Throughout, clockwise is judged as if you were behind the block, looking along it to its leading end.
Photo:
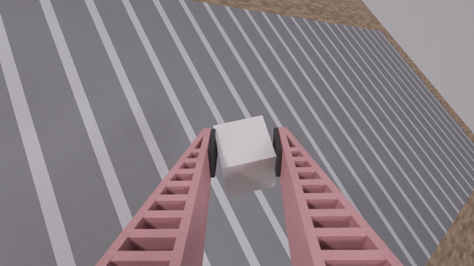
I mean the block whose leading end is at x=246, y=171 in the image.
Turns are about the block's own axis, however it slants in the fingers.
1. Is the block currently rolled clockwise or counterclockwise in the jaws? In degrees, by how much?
12° counterclockwise
